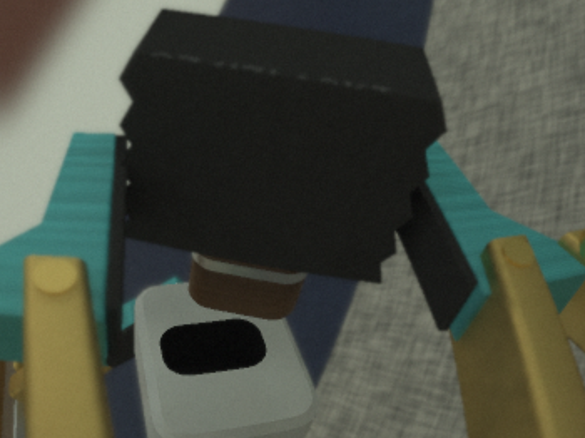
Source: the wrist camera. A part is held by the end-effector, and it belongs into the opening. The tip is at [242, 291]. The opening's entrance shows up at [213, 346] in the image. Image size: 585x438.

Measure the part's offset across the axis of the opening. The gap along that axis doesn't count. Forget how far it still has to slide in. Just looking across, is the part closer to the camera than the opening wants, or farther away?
closer
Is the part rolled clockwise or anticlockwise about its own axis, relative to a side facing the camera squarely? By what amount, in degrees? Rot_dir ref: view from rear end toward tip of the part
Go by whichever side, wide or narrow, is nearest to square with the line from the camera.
Anticlockwise, 2 degrees
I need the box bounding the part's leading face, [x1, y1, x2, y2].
[190, 263, 293, 319]
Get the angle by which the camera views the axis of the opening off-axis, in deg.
38 degrees
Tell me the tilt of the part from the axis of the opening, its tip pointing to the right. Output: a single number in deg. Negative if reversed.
-2
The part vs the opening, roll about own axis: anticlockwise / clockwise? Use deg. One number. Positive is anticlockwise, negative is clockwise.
-23
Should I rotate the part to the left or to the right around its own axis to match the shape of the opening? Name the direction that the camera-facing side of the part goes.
Right
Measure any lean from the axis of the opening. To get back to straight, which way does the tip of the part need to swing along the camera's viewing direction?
Toward the camera
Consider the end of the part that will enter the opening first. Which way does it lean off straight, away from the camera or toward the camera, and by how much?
Away from the camera, 6°
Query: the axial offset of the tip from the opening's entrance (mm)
22 mm
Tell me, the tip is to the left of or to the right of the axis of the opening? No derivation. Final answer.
Right
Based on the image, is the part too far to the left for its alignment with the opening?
No
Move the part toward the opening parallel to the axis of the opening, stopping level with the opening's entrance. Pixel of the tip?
[229, 362]
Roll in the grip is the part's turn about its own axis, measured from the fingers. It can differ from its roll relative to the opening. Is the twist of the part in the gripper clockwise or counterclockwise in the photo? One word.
clockwise
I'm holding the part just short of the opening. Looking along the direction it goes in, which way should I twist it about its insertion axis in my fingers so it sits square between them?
Counterclockwise
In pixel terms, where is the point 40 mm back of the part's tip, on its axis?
[282, 101]
